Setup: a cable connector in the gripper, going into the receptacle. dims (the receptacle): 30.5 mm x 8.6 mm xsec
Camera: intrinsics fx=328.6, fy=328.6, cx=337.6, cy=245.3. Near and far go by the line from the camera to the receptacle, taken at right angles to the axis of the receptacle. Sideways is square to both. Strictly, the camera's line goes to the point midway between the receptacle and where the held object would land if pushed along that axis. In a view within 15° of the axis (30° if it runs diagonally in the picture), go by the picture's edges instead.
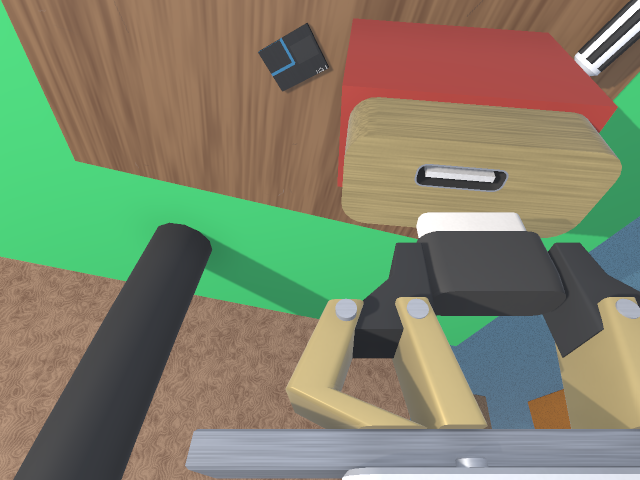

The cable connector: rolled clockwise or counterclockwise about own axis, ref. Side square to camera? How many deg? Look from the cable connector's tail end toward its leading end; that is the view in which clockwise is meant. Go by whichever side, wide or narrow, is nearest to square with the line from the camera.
Clockwise, 28.4 deg

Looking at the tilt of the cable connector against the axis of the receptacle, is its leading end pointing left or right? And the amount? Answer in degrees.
Left, 4.0 deg

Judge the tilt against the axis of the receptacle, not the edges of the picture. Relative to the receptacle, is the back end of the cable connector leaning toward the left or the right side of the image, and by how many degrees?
Toward the right side, 4.0 degrees

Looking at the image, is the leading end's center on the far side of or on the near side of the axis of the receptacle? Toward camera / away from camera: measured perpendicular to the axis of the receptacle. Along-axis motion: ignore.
Near side

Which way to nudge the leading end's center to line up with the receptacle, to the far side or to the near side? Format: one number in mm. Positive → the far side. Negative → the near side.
3

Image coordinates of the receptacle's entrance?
(460, 178)

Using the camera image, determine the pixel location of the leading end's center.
(466, 221)

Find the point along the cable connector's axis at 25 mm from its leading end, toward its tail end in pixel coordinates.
(491, 292)

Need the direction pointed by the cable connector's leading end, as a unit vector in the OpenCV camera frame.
[0.00, -0.77, 0.64]

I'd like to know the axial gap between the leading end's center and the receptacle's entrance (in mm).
23 mm

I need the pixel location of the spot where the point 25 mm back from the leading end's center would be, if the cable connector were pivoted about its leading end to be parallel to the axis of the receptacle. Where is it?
(483, 292)

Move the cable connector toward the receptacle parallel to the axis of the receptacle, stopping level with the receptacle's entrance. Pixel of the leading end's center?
(455, 172)
